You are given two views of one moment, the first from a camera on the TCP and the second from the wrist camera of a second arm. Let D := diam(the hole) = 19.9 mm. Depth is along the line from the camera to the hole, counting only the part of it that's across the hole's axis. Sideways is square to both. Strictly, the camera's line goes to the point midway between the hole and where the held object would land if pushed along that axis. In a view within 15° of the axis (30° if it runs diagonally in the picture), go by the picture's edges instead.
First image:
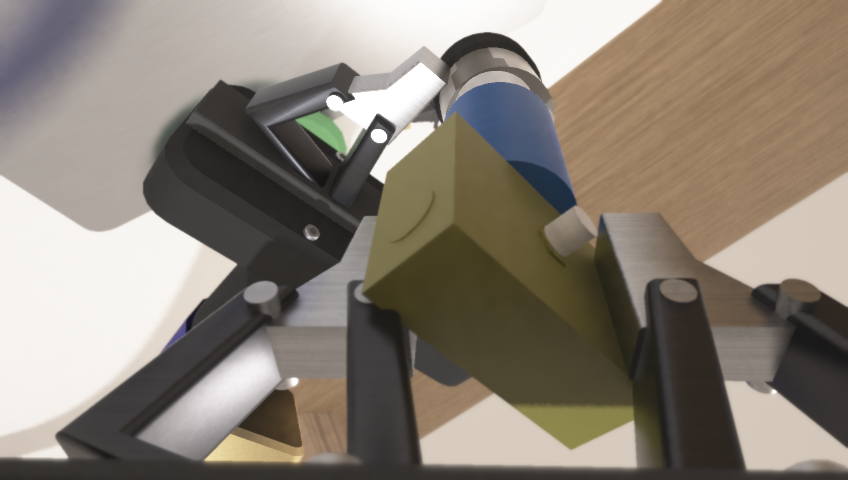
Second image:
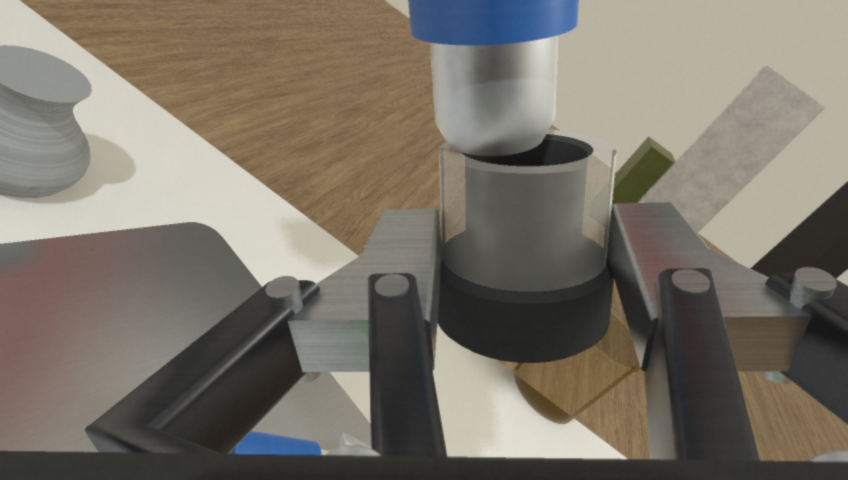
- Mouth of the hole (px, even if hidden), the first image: [499, 121]
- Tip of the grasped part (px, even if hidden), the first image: [493, 103]
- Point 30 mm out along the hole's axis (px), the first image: [522, 171]
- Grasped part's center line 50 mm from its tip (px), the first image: [505, 214]
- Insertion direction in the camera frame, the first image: [-0.05, -0.52, 0.85]
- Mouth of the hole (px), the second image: [525, 148]
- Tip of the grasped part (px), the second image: [494, 137]
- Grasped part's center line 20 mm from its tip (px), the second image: [492, 12]
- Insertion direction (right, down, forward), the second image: [0.03, 0.92, 0.38]
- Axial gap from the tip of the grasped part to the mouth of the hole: 1.2 mm
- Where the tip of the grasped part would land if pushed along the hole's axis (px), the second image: [494, 144]
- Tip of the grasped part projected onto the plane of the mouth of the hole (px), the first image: [492, 102]
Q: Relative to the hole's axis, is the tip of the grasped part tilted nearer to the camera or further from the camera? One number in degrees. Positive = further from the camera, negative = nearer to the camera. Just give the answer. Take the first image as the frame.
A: -1.3
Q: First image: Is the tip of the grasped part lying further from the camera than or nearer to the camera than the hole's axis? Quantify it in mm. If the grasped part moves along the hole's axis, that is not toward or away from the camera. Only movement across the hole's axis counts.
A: Nearer, 5.6 mm
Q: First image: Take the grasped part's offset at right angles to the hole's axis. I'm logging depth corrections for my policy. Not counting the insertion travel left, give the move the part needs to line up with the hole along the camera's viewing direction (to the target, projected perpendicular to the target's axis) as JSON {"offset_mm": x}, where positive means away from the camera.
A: {"offset_mm": 5.6}
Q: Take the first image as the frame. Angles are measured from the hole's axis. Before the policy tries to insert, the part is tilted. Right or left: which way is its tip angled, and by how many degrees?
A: Right, 7.2 degrees
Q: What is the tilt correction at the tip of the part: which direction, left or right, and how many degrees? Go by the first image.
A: Left, 7.2°
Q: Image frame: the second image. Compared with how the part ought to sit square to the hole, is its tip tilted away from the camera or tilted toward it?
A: Away from the camera
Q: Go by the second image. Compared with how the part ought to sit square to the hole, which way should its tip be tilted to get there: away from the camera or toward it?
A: Toward it
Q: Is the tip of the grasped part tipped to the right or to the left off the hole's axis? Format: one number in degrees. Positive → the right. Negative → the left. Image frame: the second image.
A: 1.3
